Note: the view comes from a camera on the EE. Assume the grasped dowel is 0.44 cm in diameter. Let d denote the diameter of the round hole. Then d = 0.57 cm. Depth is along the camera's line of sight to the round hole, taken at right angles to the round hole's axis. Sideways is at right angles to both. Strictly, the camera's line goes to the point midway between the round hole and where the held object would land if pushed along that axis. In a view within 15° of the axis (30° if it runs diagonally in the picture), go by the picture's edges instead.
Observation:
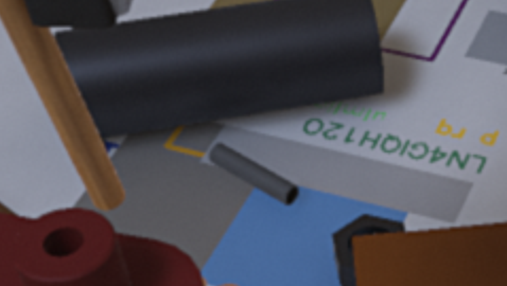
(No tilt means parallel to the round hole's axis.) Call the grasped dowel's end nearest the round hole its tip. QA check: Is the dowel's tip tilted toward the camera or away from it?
The tip is tilted 8° away from the camera.

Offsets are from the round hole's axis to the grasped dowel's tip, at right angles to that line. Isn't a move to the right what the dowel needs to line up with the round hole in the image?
No

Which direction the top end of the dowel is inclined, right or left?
It is inclined to the left.
